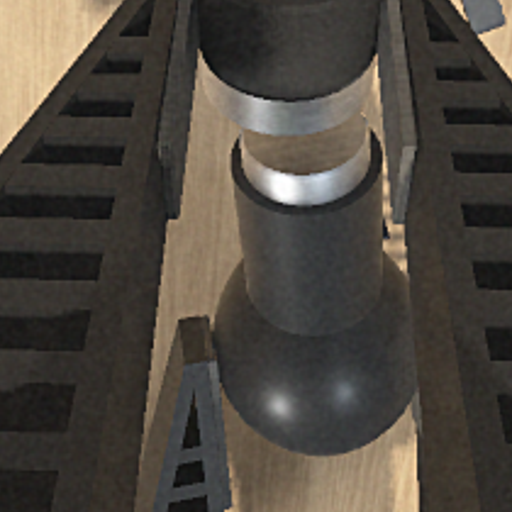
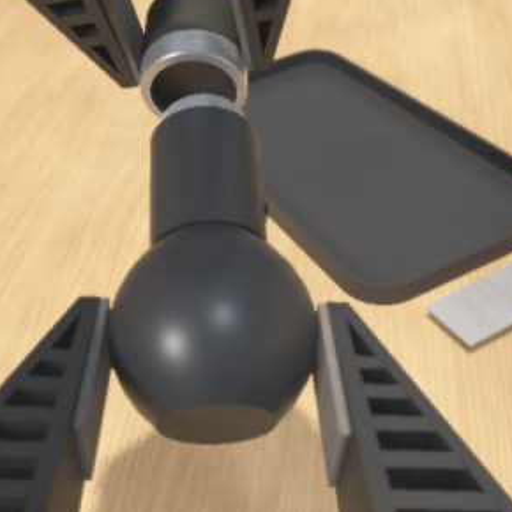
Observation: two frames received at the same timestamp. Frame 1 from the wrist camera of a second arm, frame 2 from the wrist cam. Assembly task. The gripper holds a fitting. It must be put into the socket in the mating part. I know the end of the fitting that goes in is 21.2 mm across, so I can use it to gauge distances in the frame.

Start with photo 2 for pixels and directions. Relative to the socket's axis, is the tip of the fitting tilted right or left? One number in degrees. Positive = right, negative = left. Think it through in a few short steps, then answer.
Tip at (202, 126)
50 mm back along its center line: (211, 308)
If it were straight, that would be at (197, 315)
The difference has a component of 13.7 px right
At about 4.87 px/mm, that's 13.7 / 4.87 = 2.8 mm
Its back end leans asin(2.8 / 50) = 3° that way, so its tip points left
Answer: -3
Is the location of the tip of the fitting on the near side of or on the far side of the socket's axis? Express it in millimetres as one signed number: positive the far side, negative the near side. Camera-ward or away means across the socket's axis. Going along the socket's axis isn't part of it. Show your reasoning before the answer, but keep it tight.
Photo 2: tip at (202, 126), socket at (193, 93)
Photo 1: tip at (304, 128), socket at (287, 72)
Let g be the gap along the axis, d the offset away from photo 2's camera, and s the offset to the right in photo 2
s ≈ 2.5 mm
In photo 2 it looks 7.3 mm out along the axis: 0.73 g + 0.68 d - 0.01 s = 7.3
In photo 1 it looks 8.9 mm out along the axis: 0.72 g - 0.67 d - 0.17 s = 8.9
Solving: g = 11.5 mm, d = -1.6 mm
Answer: -1.6
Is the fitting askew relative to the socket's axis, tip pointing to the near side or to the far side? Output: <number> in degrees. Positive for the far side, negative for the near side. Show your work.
If it were straight, the fitting would be seen about 50° from end-on
It's seen about 46° from end-on
Its back end leans 50 - 46 = 4° to the near side, so its tip points to the far side
Answer: 4
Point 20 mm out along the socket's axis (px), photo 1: (286, 159)
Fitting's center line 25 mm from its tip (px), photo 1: (311, 231)
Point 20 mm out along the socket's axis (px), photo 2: (191, 158)
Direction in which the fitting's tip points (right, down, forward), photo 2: [-0.03, -0.87, 0.49]
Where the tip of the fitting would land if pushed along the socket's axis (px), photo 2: (203, 89)
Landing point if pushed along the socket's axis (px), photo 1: (305, 77)
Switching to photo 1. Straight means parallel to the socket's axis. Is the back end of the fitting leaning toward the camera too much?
Yes
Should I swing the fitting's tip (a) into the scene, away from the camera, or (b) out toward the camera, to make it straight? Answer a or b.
b
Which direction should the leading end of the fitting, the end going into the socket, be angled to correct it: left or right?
right
